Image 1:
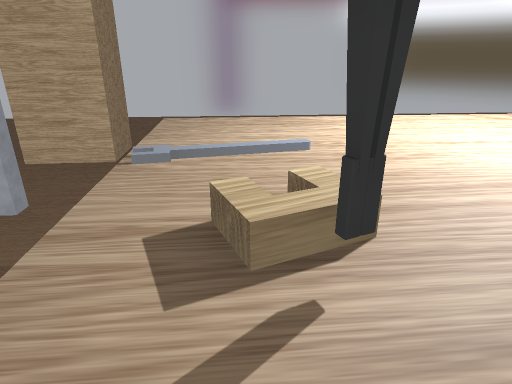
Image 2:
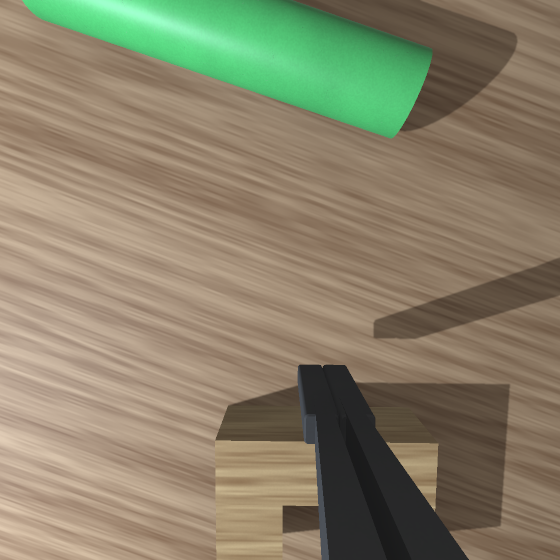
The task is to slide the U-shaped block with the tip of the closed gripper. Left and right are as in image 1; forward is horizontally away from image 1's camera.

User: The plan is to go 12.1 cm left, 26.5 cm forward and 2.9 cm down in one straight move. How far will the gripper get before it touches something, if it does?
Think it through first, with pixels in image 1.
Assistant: Path of the gripper's tip: (355, 232) to (203, 155)
Height above the table: 2.7 cm to -0.2 cm
After 2.4 cm, a finger hits the U-shaped block at (312, 208).
Answer: About 2.4 cm
